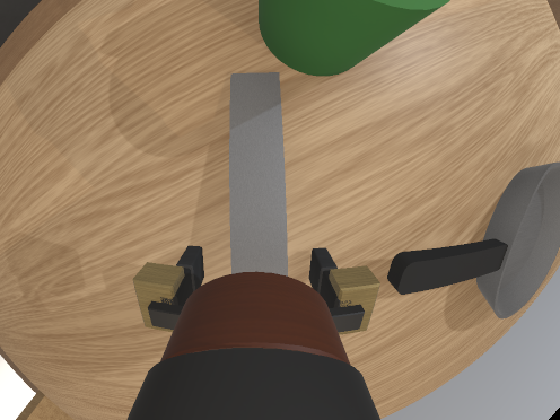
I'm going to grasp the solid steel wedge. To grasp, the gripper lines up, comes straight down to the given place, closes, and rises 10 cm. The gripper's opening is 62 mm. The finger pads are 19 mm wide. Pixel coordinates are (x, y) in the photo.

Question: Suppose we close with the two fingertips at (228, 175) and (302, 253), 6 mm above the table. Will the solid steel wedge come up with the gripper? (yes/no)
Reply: no
